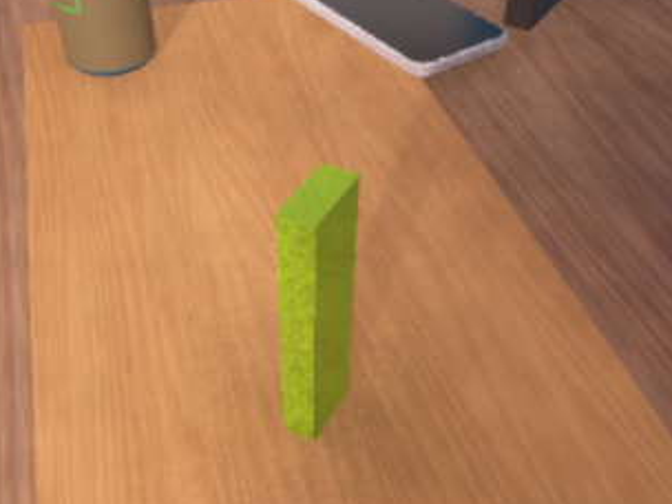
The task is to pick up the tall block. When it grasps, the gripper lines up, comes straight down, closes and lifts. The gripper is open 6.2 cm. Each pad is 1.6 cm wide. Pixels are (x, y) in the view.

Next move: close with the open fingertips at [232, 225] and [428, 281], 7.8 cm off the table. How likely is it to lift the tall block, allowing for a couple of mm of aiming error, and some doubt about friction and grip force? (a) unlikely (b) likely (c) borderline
b
